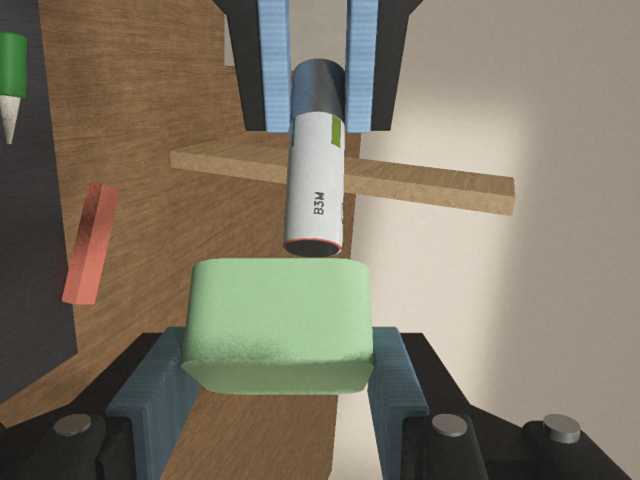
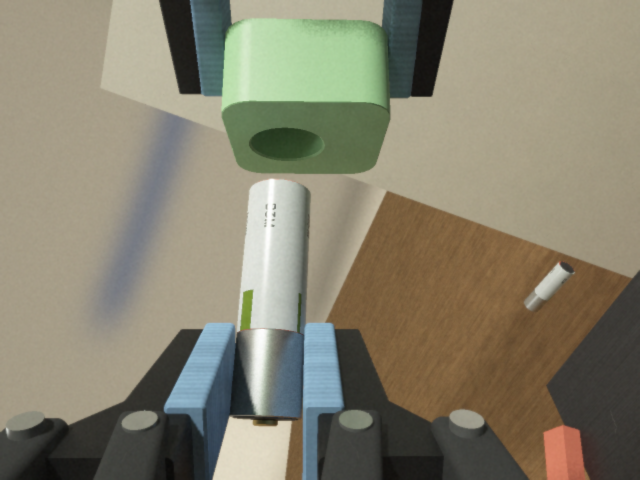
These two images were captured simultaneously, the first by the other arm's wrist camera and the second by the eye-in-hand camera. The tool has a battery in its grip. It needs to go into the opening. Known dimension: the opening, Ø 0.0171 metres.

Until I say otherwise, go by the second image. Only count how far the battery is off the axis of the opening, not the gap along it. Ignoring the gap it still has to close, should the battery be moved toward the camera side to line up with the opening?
Yes
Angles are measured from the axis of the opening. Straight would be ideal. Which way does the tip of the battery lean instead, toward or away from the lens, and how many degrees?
Away from the lens, 6.4°
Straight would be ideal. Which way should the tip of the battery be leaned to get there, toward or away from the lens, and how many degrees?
Toward the lens, 6.4°
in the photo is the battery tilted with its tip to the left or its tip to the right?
right
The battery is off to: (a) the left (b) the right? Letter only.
a
